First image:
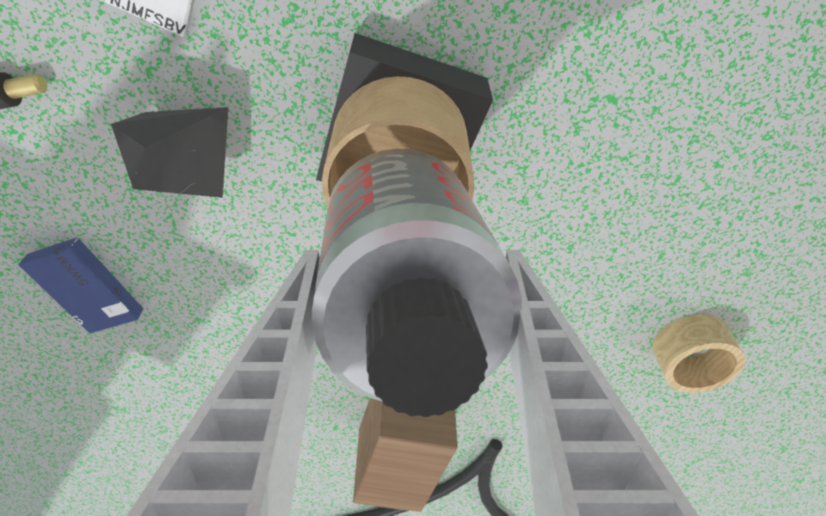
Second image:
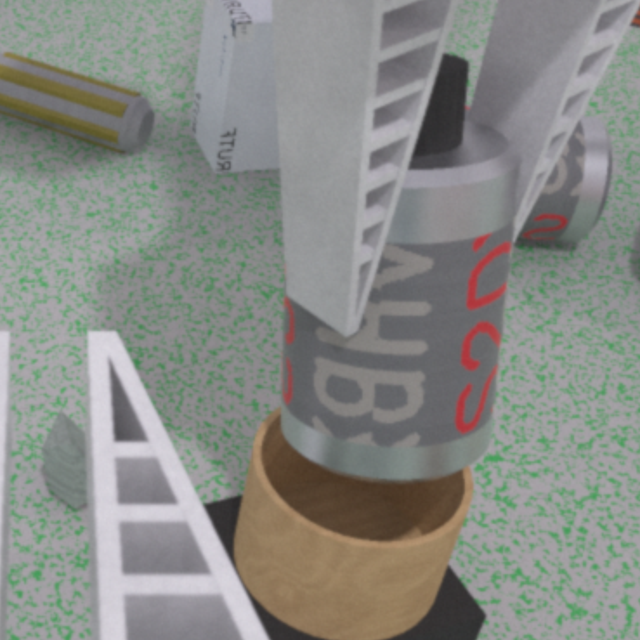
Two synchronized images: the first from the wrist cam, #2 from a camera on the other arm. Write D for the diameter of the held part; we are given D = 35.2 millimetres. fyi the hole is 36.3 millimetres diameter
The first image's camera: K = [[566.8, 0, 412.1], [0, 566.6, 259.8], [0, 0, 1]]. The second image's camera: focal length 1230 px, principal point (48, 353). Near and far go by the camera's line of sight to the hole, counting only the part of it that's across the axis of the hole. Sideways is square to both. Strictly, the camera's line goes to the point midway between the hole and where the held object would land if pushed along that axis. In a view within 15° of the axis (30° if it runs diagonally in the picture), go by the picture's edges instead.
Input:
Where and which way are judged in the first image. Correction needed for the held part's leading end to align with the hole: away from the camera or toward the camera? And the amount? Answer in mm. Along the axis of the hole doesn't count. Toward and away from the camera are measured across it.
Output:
toward, 2.3 mm

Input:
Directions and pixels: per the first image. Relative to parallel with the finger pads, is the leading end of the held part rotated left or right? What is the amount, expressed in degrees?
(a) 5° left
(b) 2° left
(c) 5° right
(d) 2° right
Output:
a

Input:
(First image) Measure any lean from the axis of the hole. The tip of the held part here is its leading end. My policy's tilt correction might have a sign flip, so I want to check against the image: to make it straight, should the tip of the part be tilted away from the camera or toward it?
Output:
The tip should be tilted toward the camera.

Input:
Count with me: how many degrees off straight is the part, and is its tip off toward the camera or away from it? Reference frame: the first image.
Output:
15 degrees, away from the camera.

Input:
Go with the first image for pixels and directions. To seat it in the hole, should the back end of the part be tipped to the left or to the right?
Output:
left
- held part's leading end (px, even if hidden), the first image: (398, 216)
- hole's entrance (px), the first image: (398, 189)
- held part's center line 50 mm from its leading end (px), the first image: (418, 317)
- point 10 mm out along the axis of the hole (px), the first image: (397, 211)
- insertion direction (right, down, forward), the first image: [0.00, -0.63, 0.77]
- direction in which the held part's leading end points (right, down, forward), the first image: [-0.09, -0.41, 0.91]
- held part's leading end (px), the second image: (383, 436)
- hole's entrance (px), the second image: (361, 464)
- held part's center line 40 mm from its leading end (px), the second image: (397, 218)
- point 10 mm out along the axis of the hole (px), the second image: (373, 424)
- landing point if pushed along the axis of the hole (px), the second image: (372, 471)
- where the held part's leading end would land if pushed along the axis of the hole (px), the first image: (399, 197)

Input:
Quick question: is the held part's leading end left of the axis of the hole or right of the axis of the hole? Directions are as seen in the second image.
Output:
right

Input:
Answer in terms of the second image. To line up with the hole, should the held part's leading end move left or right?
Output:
left
